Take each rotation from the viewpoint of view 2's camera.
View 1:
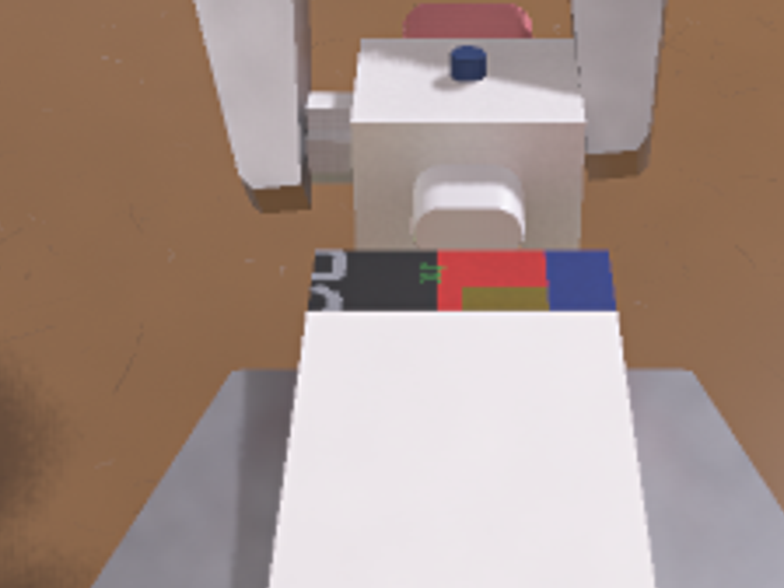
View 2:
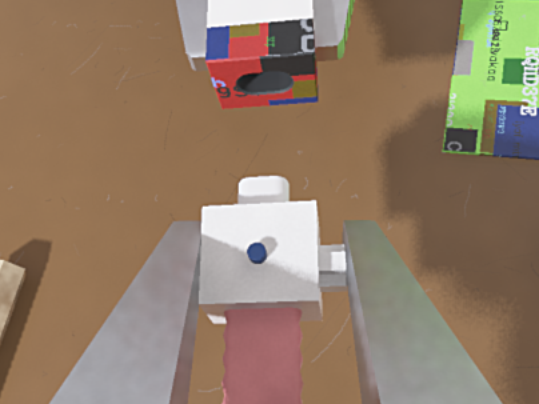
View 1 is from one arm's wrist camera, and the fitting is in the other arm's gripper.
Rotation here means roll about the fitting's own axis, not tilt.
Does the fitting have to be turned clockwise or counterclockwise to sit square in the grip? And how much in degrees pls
7° clockwise
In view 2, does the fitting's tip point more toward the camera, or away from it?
away
